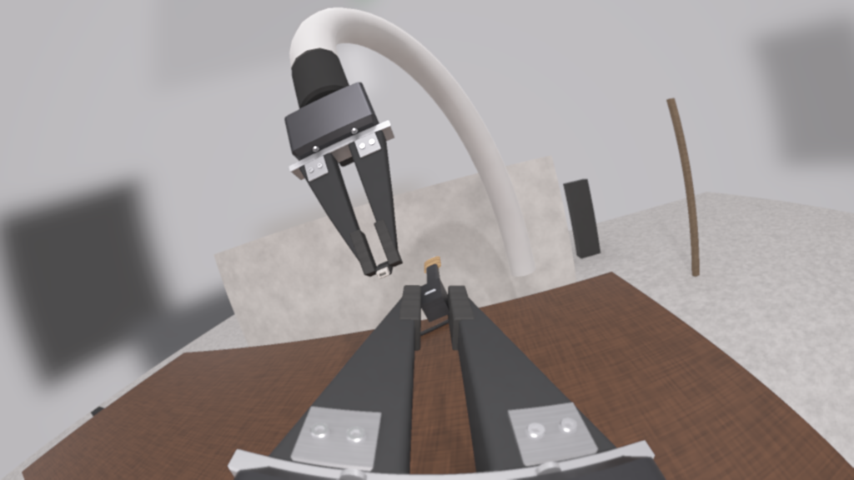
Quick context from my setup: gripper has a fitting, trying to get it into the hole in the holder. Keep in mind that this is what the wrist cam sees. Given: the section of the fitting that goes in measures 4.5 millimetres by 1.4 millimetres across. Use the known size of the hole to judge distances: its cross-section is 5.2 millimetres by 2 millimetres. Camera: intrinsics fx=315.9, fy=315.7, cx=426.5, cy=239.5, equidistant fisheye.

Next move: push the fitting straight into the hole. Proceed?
Not yet. Tilt the fitting's tail end 2.5° to the right and 7.4° toward the top of the picture, pivoting on its tip. Twist it 3.3° clockwise, as seen from its tail end. Shift the fitting 33 mm to the left and 12 mm toward the bottom of the picture. Then guide it straight in.

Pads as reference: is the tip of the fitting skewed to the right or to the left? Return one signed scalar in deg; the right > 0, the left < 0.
0.0

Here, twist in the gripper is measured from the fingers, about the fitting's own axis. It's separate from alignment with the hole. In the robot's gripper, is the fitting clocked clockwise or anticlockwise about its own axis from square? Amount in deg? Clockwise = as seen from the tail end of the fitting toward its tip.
Unclear from this view: probably between 6.0° anticlockwise and 43.0° anticlockwise. I'd look again from closer, or from another side.
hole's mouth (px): [382, 274]
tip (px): [431, 257]
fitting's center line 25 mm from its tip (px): [432, 271]
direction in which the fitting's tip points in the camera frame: [-0.01, -0.26, 0.97]

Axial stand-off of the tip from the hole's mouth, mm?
Can't tell exactly from nearly end-on: about 0 to 17 mm. A side view would settle it.
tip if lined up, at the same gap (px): [382, 275]
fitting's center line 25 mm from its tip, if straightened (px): [434, 266]
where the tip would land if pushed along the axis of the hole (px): [431, 256]
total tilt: 7.8°
